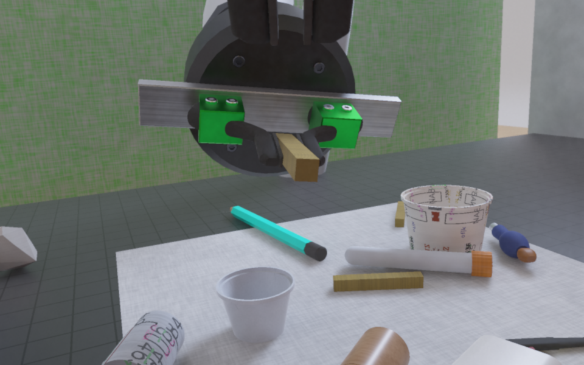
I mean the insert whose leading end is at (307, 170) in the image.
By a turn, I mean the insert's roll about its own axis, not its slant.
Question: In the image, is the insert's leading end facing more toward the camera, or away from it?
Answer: toward
